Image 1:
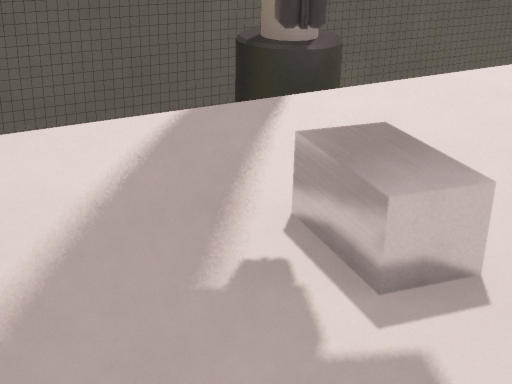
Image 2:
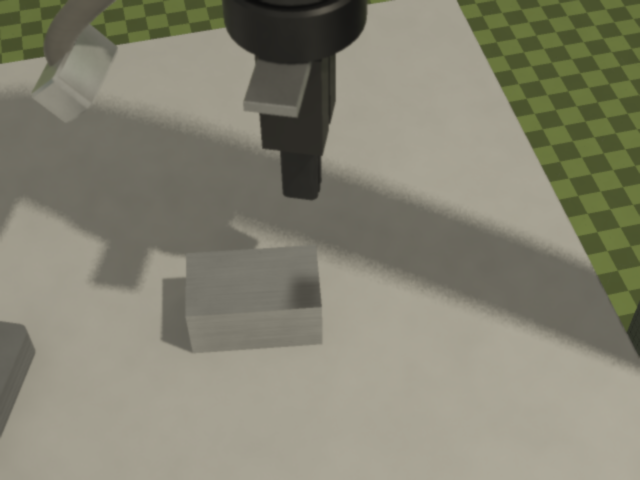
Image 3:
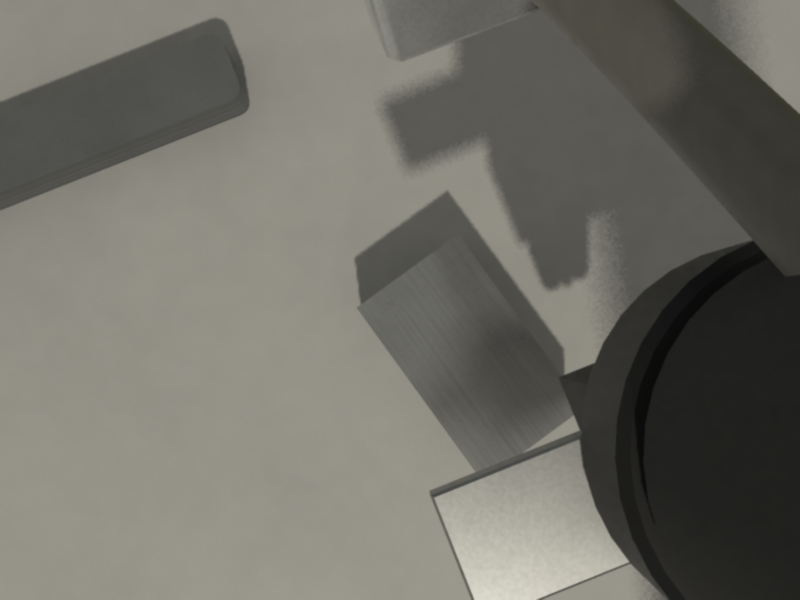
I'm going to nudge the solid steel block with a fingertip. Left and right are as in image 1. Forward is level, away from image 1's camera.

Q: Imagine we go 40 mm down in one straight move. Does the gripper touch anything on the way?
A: No
